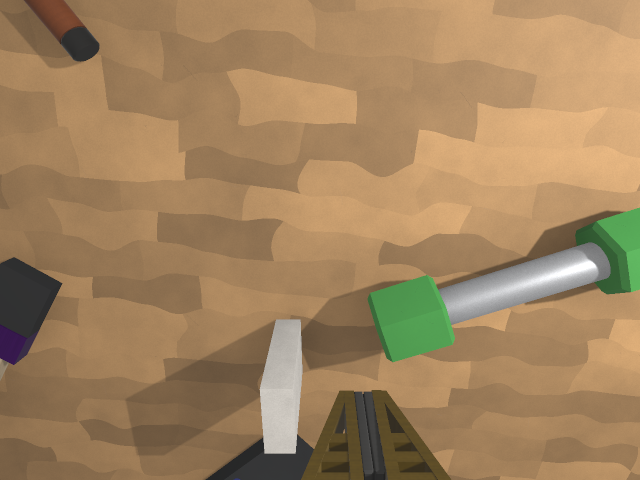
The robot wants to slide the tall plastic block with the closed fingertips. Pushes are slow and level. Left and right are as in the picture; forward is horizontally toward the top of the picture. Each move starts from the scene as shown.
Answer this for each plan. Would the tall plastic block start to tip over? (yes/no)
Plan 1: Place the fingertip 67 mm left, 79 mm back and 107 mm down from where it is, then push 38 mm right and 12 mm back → yes
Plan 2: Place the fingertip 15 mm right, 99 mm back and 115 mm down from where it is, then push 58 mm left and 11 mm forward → yes
